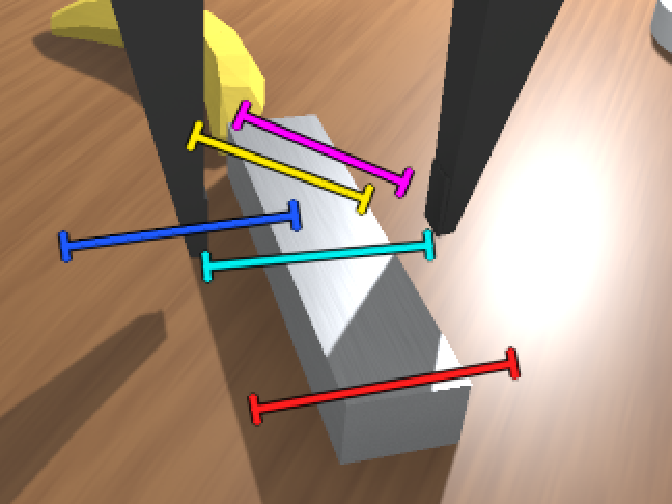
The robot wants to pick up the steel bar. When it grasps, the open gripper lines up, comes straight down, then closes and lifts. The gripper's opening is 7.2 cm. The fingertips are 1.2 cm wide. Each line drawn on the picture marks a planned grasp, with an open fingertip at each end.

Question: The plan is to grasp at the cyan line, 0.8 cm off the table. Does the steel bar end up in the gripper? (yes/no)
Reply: yes
